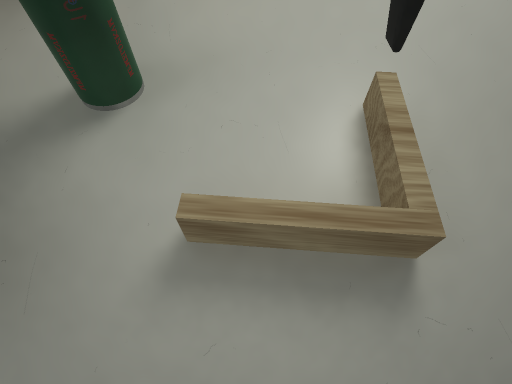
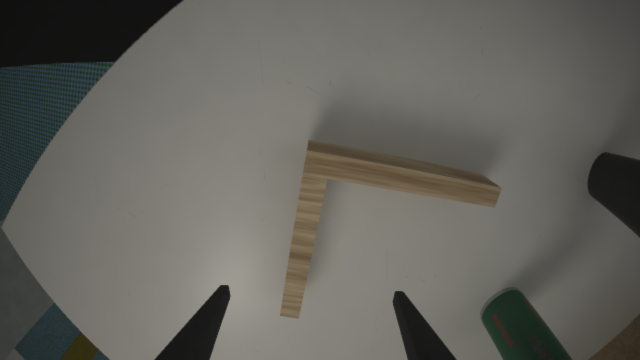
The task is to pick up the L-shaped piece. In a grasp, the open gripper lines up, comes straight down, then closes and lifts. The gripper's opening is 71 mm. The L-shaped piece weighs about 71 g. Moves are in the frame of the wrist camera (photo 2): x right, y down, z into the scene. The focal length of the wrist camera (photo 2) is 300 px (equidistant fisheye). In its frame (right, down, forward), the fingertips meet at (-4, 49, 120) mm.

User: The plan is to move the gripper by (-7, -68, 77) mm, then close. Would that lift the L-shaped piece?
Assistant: No.

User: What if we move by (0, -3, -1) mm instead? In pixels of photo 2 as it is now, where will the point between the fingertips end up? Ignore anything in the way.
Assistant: (312, 290)

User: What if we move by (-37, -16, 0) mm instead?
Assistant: (225, 257)
